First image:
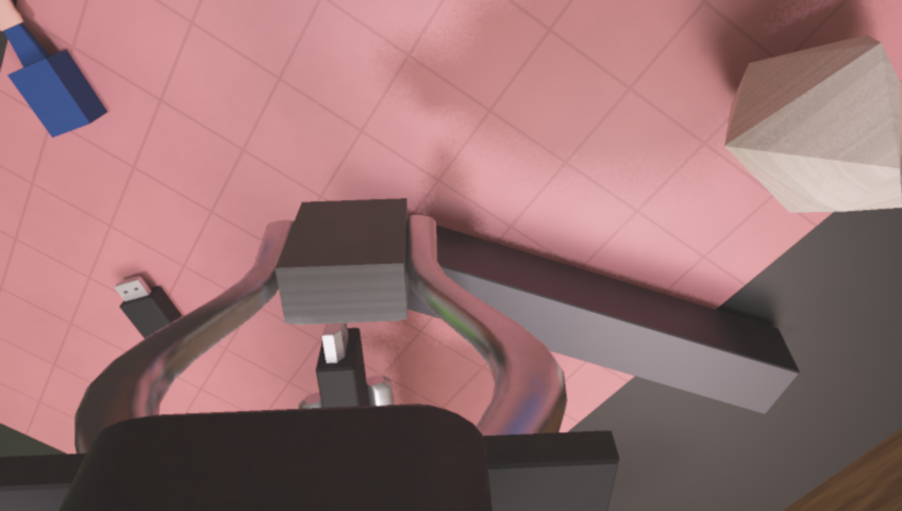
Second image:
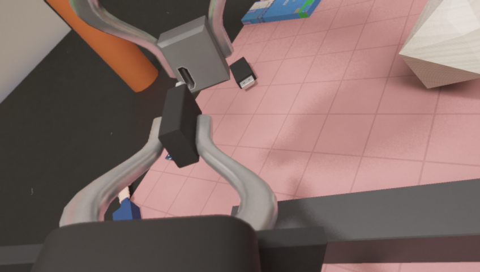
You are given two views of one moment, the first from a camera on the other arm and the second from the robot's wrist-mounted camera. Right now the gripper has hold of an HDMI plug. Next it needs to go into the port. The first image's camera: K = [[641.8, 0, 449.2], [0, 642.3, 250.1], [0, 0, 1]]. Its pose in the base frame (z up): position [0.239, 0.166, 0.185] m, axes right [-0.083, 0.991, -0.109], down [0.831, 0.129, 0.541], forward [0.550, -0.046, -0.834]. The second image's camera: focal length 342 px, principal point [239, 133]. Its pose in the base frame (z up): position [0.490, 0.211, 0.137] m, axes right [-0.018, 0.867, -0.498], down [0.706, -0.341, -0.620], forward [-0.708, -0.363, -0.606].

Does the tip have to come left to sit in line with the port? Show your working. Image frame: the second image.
Tip at [186, 92], port at [187, 78]
Gap along the axis ≈ 13.8 mm
Pushed straight in, it lands at [188, 79]
Its miss has a component of 1.3 px right
Scale that way ≈ 1.85 px/mm
Offset = 1.3 / 1.85 = 0.7 mm
Answer: Yes
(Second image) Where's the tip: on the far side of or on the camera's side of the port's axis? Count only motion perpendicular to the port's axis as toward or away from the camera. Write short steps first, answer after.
The second image: tip at [186, 92], port at [187, 78]
The first image: tip at [334, 319], port at [327, 276]
Let g be the gap along the axis, d the offset away from the second image's camera, and s the offset to the right in the second image
s ≈ 0.7 mm
In the second image it looks 7.4 mm out along the axis: 0.49 g + 0.87 d = 7.4
In the first image it looks 11.5 mm out along the axis: 0.87 g - 0.46 d - 0.2 s = 11.5
Solving: g = 13.8 mm, d = 0.7 mm
Answer: Far side
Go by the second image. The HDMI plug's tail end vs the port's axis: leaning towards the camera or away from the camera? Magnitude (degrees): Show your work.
If it were straight, the HDMI plug would be seen about 32° from end-on
It's seen about 30° from end-on
Its tail end leans 32 - 30 = 2° towards the camera, so its tip points away from the camera
Answer: Towards, 2°
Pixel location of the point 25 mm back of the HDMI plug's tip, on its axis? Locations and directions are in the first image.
[345, 393]
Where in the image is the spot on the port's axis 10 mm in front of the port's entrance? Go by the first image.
[331, 309]
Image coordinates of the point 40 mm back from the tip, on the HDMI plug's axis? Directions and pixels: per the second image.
[180, 139]
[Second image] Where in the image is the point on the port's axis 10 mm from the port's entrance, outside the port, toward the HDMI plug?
[185, 87]
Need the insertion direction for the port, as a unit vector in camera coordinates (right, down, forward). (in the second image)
[-0.04, -0.62, 0.79]
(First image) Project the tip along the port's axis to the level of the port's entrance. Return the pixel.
[328, 274]
